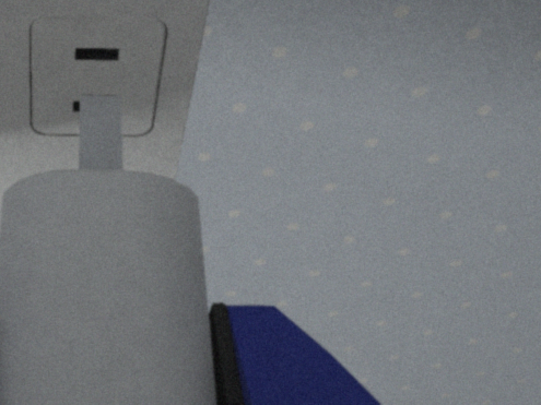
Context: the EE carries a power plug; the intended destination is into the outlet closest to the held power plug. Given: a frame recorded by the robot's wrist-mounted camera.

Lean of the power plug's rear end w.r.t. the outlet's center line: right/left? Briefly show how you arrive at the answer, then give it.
Tip at [99, 115]
30 mm back along its center line: [98, 312]
If it were straight, that would be at [109, 287]
The difference has a component of 12.7 px left
At about 7.63 px/mm, that's 12.7 / 7.63 = 1.7 mm
Its rear end leans asin(1.7 / 30) = 3° that way, so its tip points right
Answer: left
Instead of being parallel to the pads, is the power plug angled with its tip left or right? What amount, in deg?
2° right
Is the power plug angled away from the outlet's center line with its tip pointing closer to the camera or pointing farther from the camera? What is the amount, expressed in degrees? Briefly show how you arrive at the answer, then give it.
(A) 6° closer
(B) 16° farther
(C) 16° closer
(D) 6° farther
If it were straight, the power plug would be seen about 46° from end-on
It's seen about 62° from end-on
Its rear end leans 62 - 46 = 16° farther from the camera, so its tip points closer to the camera
Answer: C
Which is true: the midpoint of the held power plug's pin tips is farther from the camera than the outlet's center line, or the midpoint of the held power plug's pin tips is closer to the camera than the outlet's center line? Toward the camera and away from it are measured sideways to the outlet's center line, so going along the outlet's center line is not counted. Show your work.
Tip at [99, 115], outlet at [95, 81]
Gap along the axis ≈ 11.1 mm
Pushed straight in, it lands at [96, 69]
Its miss has a component of 12.0 px closer to the camera
Scale that way ≈ 4.17 px/mm
Offset = 12.0 / 4.17 = 2.9 mm
Answer: closer
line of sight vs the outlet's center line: 43°
